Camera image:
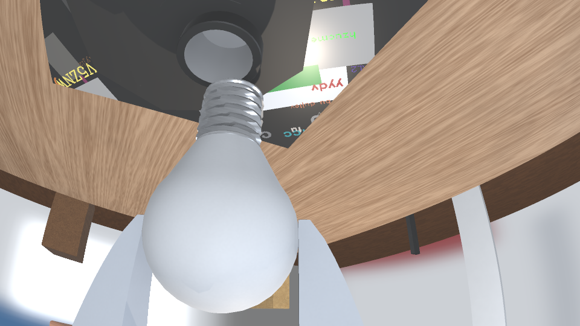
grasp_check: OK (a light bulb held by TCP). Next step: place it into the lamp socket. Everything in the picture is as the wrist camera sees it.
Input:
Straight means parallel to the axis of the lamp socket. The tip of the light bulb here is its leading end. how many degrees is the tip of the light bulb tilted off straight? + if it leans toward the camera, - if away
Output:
+6°
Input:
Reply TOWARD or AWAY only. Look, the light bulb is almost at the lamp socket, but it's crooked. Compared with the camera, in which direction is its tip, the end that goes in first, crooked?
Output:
TOWARD
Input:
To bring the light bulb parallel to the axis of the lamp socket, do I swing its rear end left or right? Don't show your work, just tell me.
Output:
Left
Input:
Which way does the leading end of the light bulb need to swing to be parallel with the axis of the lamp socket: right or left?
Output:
Right
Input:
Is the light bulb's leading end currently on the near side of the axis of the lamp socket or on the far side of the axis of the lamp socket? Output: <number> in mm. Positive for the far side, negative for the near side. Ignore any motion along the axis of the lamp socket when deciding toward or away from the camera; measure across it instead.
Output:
+17.1
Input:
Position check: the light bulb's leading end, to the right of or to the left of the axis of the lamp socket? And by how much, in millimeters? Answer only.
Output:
Right, 9.9 mm
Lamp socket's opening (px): (217, 58)
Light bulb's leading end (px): (234, 96)
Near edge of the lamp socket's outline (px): (224, 30)
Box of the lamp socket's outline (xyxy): [184, 29, 252, 84]
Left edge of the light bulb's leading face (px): (207, 92)
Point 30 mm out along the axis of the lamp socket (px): (201, 118)
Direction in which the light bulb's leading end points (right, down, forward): [0.00, -0.91, 0.42]
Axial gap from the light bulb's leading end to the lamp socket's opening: 1.5 mm
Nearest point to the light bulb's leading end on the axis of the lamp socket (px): (217, 61)
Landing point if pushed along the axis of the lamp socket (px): (234, 94)
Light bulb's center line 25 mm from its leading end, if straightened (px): (226, 144)
